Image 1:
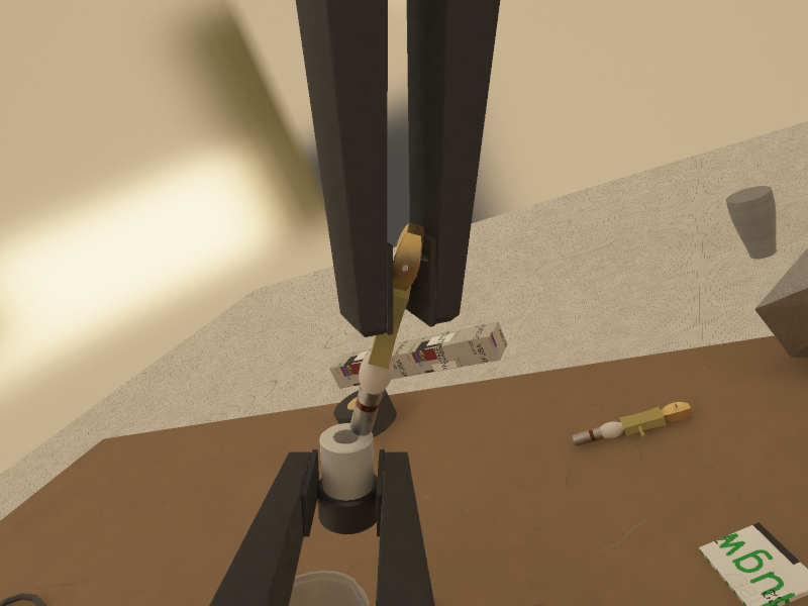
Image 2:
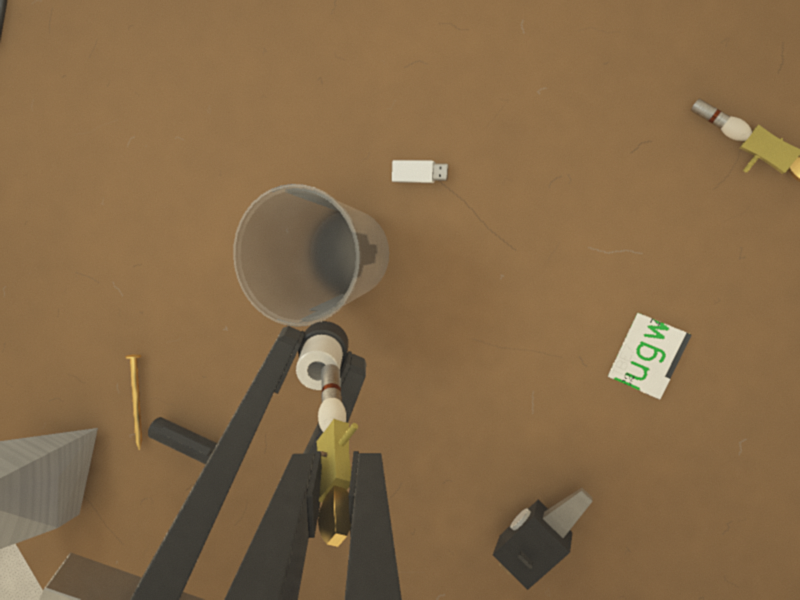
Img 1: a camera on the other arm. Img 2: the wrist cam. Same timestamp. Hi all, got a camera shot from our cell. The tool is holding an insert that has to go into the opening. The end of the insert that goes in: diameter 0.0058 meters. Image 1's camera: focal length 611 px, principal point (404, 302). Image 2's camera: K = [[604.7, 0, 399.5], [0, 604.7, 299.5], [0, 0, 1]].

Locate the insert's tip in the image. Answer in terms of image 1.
(360, 427)
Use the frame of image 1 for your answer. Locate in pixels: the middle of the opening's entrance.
(346, 436)
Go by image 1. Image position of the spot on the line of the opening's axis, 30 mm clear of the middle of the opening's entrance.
(341, 326)
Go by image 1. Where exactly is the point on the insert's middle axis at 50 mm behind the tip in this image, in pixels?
(405, 263)
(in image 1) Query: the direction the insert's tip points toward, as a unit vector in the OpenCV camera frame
[-0.23, 0.80, 0.55]
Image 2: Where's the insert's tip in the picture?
(330, 370)
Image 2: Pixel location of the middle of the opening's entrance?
(317, 371)
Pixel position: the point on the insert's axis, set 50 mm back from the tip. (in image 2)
(335, 510)
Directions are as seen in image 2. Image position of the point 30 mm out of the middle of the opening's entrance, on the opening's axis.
(304, 418)
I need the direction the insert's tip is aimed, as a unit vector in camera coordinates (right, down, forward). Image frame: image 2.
[-0.12, -0.59, 0.80]
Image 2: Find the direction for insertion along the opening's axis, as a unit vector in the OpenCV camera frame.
[-0.02, -0.30, 0.95]
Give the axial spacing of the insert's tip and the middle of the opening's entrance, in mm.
1.1 mm
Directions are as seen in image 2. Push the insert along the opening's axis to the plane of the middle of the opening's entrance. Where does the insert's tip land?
(330, 369)
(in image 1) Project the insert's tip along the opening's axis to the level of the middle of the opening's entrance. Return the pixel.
(361, 431)
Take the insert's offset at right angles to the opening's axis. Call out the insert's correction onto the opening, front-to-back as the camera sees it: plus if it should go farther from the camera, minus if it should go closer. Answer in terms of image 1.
-2.0 mm
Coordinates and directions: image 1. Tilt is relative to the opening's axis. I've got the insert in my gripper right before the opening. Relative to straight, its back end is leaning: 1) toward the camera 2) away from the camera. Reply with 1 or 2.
1
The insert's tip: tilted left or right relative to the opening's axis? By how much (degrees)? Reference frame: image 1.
left, 12 degrees
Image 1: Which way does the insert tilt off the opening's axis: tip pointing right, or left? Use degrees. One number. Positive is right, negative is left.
-12
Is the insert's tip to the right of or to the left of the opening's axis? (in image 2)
right
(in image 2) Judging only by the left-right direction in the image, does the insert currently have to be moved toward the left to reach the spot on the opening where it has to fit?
Yes
